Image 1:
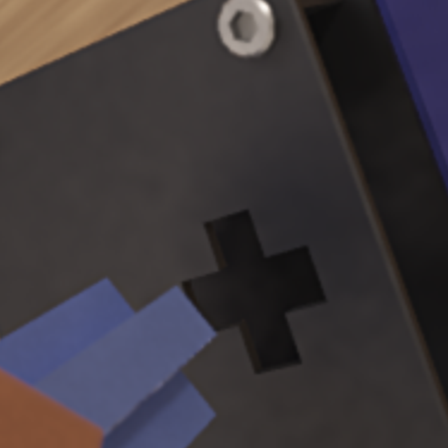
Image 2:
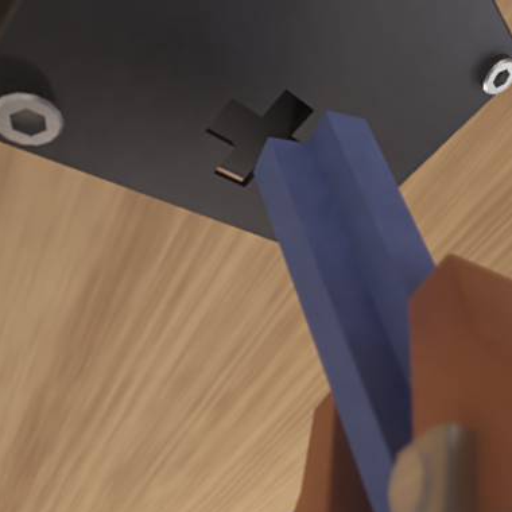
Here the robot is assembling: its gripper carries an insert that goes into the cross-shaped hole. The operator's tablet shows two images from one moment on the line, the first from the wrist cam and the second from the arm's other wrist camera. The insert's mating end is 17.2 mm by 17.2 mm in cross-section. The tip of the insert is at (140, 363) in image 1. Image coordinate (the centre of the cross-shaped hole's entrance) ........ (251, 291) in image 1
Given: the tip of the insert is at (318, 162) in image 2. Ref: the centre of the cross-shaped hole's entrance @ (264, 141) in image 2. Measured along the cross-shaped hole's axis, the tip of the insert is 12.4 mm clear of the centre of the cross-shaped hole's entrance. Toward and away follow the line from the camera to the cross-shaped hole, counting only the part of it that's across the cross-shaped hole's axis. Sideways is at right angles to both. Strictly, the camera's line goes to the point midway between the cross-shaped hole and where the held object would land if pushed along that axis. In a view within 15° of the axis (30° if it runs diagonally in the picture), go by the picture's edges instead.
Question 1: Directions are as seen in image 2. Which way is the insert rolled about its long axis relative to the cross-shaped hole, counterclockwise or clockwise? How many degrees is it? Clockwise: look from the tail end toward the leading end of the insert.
counterclockwise, 23°
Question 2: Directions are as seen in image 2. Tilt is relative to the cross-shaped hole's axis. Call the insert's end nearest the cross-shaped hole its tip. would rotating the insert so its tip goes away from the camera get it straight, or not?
yes
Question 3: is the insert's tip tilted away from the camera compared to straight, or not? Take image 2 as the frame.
no
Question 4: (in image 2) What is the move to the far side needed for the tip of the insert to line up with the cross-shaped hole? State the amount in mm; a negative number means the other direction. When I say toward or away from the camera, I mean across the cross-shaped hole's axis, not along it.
3.5
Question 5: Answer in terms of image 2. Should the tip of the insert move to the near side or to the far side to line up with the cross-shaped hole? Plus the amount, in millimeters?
far side, 3.5 mm
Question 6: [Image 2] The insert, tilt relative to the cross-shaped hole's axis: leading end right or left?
right
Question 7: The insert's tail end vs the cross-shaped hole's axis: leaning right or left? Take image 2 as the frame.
left
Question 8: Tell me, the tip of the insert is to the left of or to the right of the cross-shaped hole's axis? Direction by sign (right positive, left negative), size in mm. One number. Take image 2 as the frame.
5.4
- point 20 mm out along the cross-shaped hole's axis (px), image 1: (136, 375)
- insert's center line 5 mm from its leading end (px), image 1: (113, 386)
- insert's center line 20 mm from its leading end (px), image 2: (368, 282)
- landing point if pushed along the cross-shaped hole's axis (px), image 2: (285, 107)
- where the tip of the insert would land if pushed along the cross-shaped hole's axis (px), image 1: (210, 314)
